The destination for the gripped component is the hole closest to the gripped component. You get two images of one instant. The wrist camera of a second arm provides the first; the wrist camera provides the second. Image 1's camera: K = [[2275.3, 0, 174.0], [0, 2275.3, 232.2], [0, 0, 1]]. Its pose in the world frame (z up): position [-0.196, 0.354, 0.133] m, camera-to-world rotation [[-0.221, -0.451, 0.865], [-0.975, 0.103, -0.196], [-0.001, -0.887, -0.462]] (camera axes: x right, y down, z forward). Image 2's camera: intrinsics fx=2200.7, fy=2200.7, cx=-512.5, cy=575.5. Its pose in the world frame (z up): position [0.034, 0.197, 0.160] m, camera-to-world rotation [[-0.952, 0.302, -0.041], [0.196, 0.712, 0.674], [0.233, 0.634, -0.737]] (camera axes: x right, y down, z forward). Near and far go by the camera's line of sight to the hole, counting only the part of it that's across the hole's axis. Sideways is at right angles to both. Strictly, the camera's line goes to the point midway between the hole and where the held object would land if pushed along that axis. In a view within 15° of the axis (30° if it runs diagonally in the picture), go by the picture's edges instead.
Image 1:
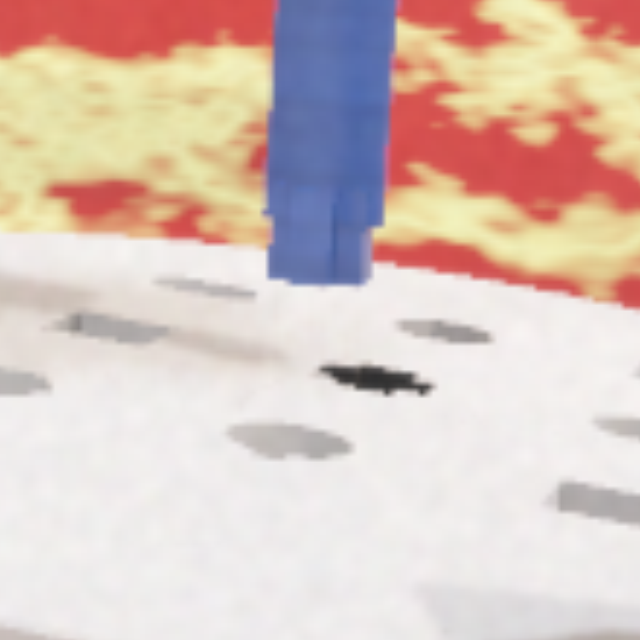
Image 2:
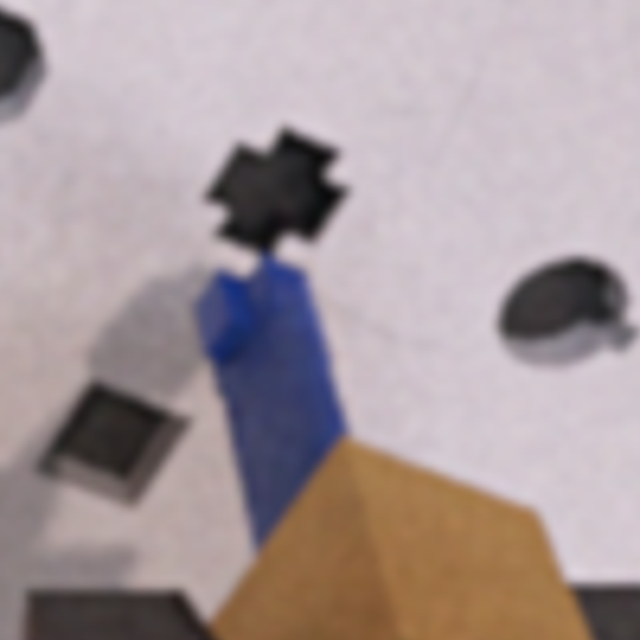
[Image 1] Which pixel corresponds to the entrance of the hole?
[375, 378]

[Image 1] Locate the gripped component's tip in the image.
[318, 281]

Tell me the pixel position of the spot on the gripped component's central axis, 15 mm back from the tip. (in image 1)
[329, 104]

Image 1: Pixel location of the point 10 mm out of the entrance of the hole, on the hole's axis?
[390, 263]

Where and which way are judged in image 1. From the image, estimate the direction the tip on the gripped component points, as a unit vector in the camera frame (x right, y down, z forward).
[-0.06, 0.99, 0.09]

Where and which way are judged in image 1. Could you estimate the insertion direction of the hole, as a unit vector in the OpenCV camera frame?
[-0.11, 0.98, 0.17]

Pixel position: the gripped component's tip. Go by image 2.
[254, 303]

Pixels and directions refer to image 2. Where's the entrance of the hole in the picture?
[276, 194]

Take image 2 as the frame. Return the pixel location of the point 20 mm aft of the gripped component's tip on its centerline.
[291, 451]

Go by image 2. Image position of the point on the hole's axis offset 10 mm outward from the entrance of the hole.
[307, 251]

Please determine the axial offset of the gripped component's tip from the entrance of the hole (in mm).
7.4

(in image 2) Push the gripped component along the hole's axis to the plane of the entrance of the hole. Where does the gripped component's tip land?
[234, 260]

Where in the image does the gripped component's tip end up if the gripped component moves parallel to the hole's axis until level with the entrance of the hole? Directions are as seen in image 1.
[308, 366]

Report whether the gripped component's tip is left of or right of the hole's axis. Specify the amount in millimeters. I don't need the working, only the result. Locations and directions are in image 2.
4.8 mm left

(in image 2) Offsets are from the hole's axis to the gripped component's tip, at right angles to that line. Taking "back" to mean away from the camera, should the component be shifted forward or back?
forward

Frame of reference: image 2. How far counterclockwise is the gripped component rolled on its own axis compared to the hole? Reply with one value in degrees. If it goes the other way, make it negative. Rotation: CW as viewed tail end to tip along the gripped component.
2

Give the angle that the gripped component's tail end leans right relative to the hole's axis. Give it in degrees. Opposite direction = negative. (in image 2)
-6

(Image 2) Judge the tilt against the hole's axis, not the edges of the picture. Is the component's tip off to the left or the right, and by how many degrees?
The right, 6°

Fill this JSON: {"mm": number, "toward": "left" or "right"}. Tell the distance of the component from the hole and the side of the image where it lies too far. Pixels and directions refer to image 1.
{"mm": 5.8, "toward": "left"}

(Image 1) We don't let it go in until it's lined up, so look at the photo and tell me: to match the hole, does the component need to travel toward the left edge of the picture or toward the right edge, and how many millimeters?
Toward the right edge, 5.8 mm
